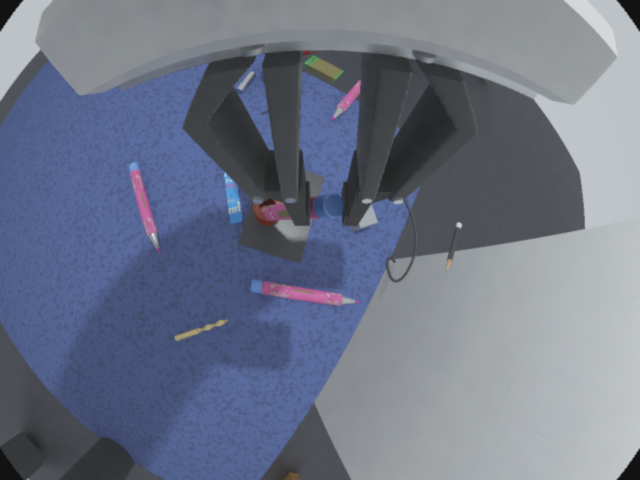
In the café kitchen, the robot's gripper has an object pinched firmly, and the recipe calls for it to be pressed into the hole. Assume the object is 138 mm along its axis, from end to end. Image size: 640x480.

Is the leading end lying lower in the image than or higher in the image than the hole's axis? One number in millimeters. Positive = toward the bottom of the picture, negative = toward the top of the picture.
10.3
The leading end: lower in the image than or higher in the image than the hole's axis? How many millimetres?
lower, 10.3 mm
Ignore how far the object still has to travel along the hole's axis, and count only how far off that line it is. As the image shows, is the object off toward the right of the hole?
No
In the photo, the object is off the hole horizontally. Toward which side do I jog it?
The right side
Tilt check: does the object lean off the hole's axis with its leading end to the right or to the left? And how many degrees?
left, 18.4°
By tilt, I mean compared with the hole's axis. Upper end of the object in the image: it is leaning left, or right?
right
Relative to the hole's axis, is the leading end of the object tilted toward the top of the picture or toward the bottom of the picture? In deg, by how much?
up, 10.1°
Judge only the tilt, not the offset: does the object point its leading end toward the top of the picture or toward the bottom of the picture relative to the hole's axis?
up
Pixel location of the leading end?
[264, 214]
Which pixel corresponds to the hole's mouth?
[267, 205]
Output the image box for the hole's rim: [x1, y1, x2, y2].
[259, 197, 276, 213]
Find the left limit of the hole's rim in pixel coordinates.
[259, 205]
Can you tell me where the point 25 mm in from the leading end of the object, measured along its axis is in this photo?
[271, 213]
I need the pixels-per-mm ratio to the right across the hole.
0.9
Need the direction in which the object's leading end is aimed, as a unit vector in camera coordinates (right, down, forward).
[-0.52, -0.06, 0.85]
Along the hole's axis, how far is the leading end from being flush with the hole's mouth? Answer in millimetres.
Unclear at this size: probably 0 to 9 mm. A closer look would settle it.
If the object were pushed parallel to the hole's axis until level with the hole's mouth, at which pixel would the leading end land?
[264, 214]
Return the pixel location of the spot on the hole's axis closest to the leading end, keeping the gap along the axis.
[267, 205]
